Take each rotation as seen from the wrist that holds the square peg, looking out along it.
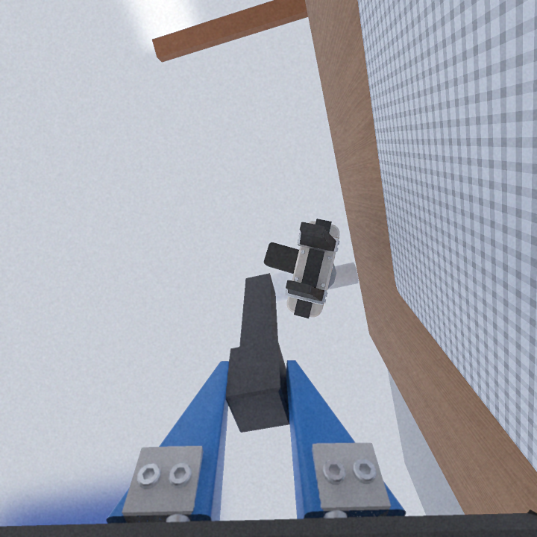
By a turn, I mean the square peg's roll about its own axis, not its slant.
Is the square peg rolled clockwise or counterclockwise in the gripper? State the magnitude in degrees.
counterclockwise, 13.7°
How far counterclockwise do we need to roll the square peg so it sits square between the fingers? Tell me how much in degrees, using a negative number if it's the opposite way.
-13.7
